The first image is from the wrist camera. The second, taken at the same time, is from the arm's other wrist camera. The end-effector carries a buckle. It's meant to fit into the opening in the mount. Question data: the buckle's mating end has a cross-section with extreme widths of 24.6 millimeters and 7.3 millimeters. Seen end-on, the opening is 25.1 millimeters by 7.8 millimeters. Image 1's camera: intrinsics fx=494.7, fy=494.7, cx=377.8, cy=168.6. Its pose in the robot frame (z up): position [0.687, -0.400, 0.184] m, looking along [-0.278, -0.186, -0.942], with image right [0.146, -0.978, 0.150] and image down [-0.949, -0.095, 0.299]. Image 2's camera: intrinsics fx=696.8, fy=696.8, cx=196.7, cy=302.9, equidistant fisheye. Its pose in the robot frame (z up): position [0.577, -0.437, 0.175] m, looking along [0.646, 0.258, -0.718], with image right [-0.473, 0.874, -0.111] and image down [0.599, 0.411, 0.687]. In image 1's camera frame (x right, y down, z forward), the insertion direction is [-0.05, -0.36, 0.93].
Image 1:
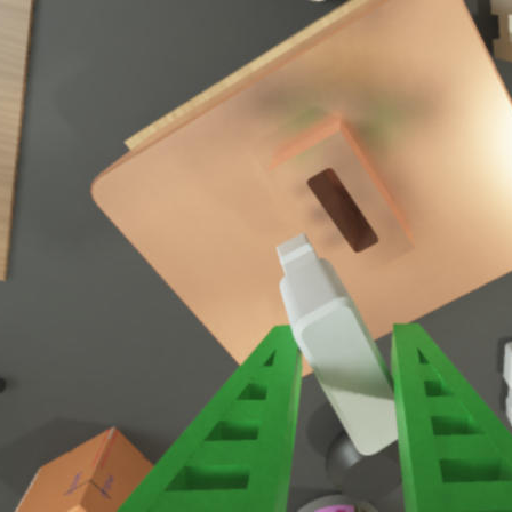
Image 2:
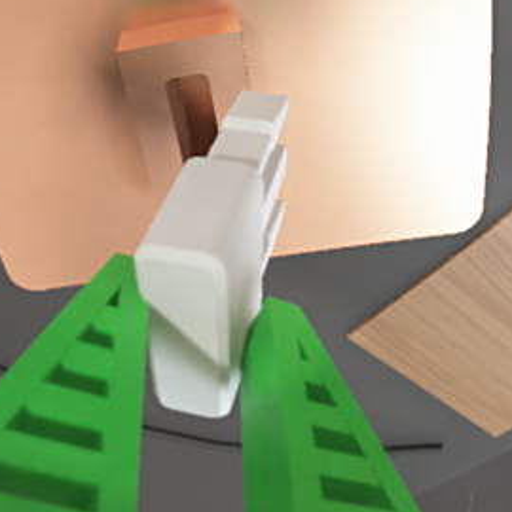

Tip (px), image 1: [310, 278]
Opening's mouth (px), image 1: [343, 211]
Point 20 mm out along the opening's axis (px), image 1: [342, 251]
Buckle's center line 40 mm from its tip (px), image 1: [355, 376]
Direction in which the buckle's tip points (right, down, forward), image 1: [-0.30, -0.19, 0.93]
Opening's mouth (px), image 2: [198, 137]
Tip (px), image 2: [264, 153]
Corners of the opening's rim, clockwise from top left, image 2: [163, 80], [207, 72], [230, 190], [190, 196]
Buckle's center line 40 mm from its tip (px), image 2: [188, 336]
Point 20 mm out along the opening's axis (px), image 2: [198, 197]
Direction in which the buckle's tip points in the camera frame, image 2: [0.29, -0.69, 0.66]
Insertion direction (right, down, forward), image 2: [0.00, -0.68, 0.74]
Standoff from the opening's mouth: 16.3 mm
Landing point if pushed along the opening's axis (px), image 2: [256, 108]
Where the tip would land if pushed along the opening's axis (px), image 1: [315, 244]
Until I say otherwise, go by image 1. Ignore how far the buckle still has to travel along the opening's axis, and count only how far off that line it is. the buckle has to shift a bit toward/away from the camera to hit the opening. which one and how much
toward, 10.1 mm
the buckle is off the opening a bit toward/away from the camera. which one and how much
away, 10.1 mm
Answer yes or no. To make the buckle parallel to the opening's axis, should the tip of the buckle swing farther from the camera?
No
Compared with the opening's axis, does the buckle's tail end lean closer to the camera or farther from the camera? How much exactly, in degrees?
Closer, 11°
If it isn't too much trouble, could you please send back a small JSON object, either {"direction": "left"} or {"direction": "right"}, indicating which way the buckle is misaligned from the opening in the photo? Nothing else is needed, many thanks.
{"direction": "left"}
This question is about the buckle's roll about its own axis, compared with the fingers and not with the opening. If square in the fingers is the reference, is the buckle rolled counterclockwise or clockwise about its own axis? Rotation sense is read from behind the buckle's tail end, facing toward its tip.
Counterclockwise
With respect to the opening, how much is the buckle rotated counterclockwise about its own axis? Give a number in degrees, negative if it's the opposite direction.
-8
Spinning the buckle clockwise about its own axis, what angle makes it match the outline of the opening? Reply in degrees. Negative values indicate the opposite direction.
-8
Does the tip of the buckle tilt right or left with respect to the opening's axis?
Left
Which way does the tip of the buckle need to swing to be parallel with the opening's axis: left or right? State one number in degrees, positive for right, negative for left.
+14
